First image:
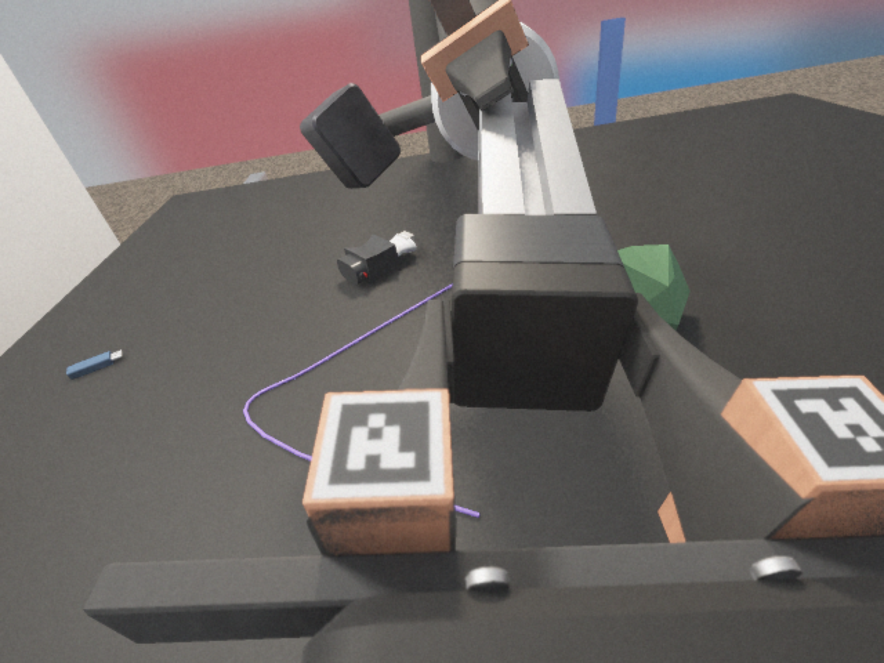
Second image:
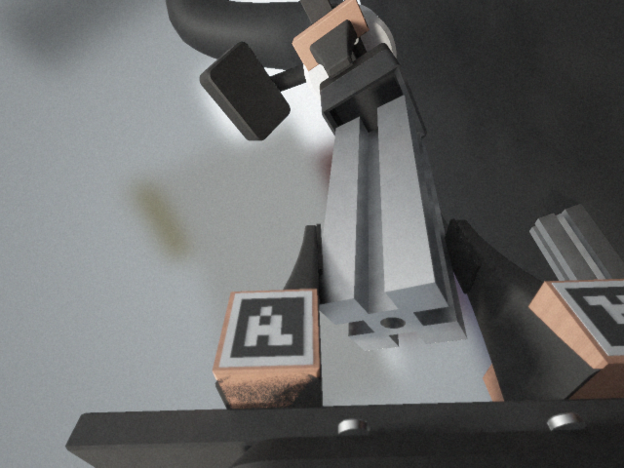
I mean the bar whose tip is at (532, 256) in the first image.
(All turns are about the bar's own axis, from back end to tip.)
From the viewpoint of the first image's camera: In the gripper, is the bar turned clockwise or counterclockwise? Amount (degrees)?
30.0° clockwise
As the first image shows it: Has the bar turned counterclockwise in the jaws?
No
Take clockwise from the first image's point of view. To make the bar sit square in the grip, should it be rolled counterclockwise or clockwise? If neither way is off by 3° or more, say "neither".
Counterclockwise
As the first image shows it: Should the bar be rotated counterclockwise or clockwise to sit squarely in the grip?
Counterclockwise
